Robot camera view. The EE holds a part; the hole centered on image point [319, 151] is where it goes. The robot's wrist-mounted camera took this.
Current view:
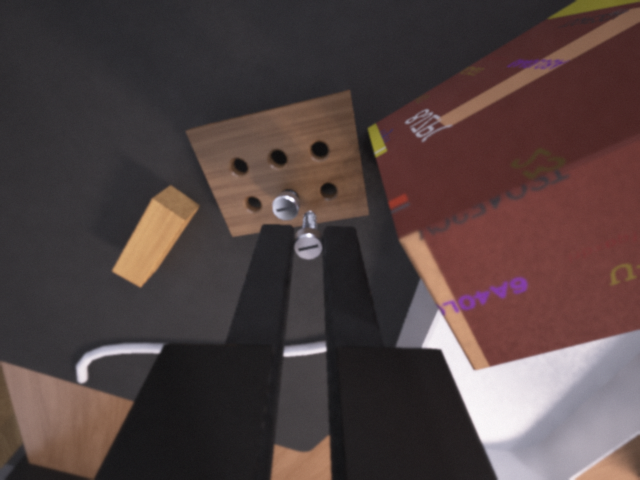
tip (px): (309, 217)
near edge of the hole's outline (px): (321, 142)
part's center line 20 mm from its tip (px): (308, 241)
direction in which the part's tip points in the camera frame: [0.00, -0.54, 0.84]
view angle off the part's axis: 28°
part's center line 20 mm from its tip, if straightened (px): (304, 241)
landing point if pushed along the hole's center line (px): (311, 211)

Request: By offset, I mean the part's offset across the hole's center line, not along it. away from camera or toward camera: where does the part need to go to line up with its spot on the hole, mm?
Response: toward camera, 27.5 mm

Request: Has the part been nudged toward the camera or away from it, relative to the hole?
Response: Away from it
